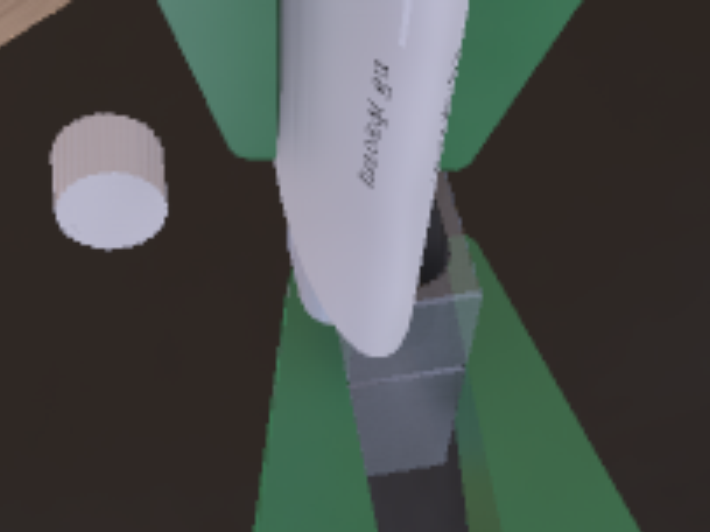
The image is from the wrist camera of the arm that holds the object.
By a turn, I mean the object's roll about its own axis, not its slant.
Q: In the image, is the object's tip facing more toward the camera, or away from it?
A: away
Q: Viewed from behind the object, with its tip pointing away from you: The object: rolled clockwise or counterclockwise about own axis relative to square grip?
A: counterclockwise
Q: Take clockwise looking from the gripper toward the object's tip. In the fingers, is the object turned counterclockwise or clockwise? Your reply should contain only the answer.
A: counterclockwise
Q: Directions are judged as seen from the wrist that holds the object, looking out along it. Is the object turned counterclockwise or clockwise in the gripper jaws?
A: counterclockwise
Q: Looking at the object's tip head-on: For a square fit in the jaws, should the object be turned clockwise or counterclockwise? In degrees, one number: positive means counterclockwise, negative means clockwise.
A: +15
